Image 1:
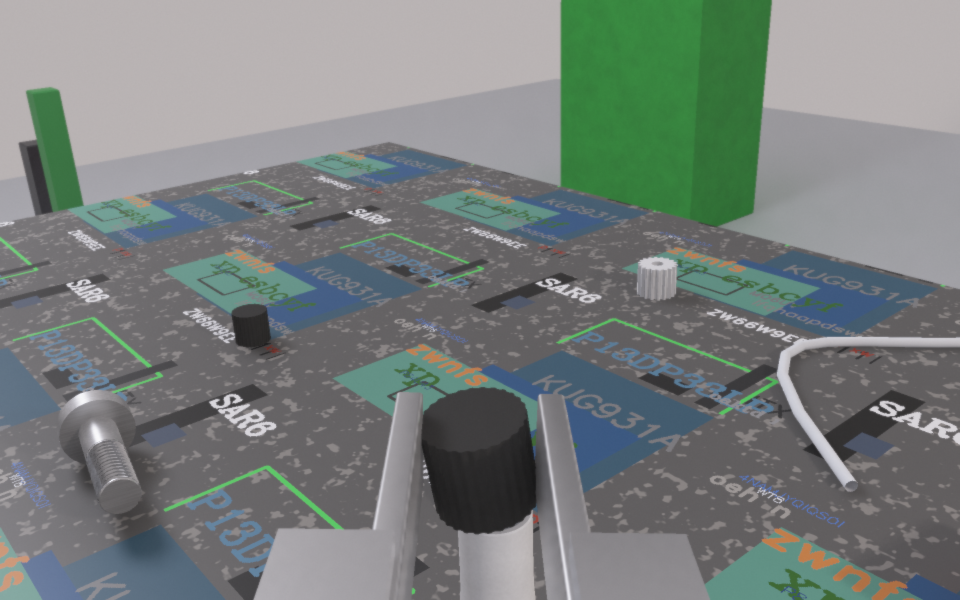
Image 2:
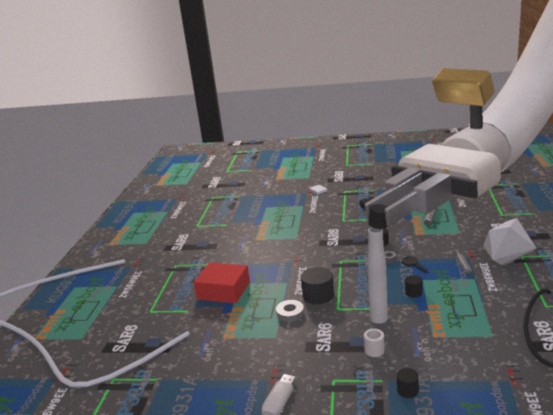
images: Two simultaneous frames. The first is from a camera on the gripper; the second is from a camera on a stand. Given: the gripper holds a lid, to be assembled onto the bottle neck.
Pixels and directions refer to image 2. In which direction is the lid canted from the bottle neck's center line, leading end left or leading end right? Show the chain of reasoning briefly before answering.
Leading end at (378, 224)
10 mm back along its center line: (379, 215)
If it were straight, that would be at (377, 215)
The difference has a component of 1.5 px right
At about 1.03 px/mm, that's 1.5 / 1.03 = 1.5 mm
Its tail end leans asin(1.5 / 10) = 9° that way, so its leading end points left
Answer: Left

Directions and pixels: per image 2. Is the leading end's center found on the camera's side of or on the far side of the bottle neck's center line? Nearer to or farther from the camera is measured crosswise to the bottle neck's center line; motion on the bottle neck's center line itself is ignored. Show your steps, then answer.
Image 2: leading end at (378, 224), bottle neck at (375, 229)
Image 1: leading end at (487, 497), bottle neck at (494, 511)
Let g be the gap along the axis, d the offset away from image 2's camera, and s the offset to the right in image 2
s ≈ 2.8 mm
In image 2 it looks 5.3 mm out along the axis: 0.89 g + 0.46 d = 5.3
In image 1 it looks 2.5 mm out along the axis: 0.81 g - 0.45 d - 0.38 s = 2.5
Solving: g = 5.2 mm, d = 1.5 mm
Answer: Far side
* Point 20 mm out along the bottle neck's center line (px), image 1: (491, 418)
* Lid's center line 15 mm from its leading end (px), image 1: (474, 431)
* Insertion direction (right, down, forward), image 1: [0.04, 0.92, 0.38]
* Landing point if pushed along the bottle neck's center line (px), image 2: (378, 229)
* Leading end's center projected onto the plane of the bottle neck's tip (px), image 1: (488, 521)
